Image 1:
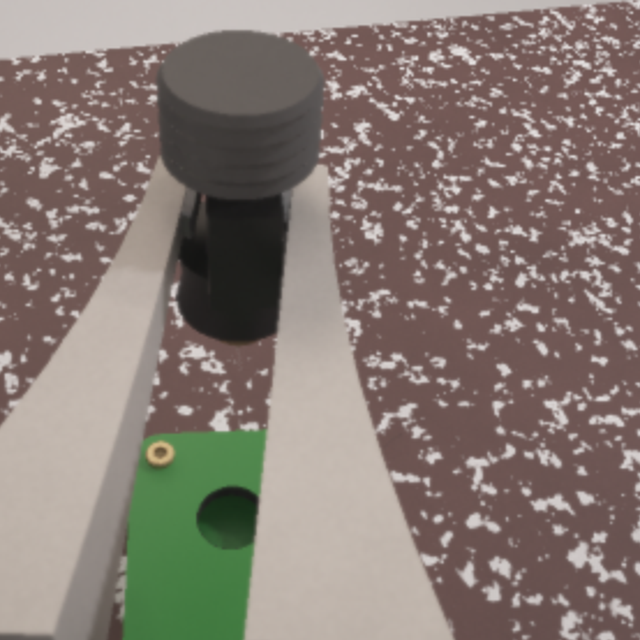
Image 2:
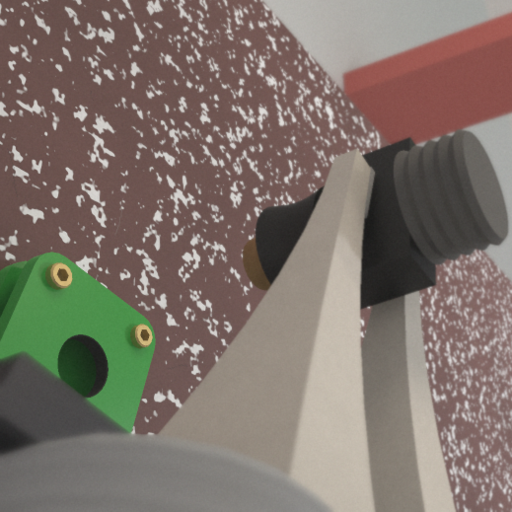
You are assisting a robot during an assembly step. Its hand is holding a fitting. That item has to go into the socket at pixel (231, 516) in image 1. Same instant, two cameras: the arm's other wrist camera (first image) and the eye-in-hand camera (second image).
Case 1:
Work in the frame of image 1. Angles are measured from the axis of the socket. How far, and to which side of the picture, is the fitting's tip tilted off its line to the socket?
2.8° to the right
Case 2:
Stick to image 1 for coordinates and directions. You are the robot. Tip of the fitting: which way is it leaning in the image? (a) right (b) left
a
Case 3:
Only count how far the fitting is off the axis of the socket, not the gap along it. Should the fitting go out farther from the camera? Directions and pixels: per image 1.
No
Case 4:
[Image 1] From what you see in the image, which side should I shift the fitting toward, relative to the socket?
The right
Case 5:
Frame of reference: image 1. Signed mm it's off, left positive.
2 mm
